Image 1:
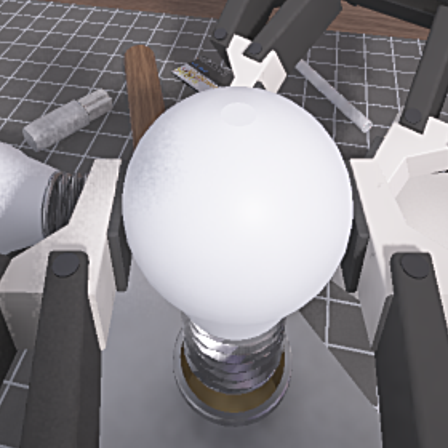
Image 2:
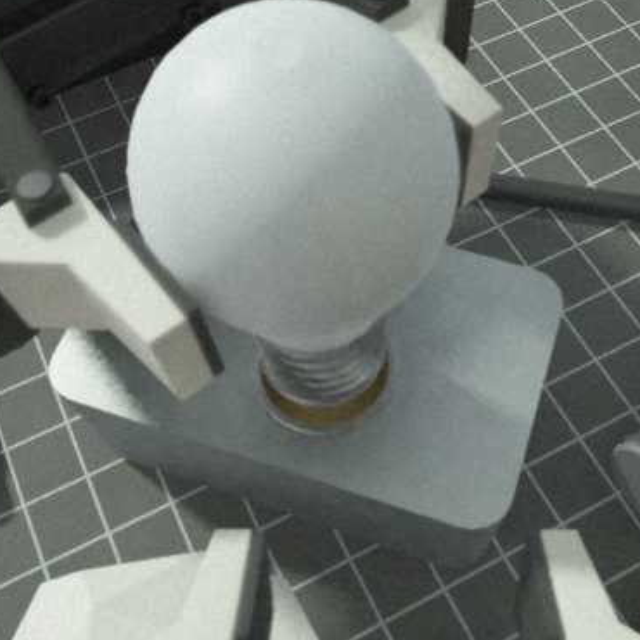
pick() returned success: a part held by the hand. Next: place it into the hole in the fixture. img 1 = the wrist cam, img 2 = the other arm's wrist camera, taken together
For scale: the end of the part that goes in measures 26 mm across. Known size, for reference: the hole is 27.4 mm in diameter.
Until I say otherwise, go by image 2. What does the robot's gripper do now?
It's lined up and straight, so push it straight in.
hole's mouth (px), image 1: [232, 354]
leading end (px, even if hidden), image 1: [232, 343]
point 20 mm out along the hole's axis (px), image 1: [233, 311]
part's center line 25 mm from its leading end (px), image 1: [234, 285]
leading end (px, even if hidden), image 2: [322, 352]
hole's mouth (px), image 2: [324, 364]
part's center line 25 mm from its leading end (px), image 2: [312, 288]
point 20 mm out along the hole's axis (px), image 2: [317, 318]
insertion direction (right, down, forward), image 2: [0.02, 0.44, 0.90]
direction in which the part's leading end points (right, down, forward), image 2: [0.02, 0.44, 0.90]
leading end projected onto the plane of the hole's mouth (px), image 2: [324, 364]
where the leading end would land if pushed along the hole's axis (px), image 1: [232, 354]
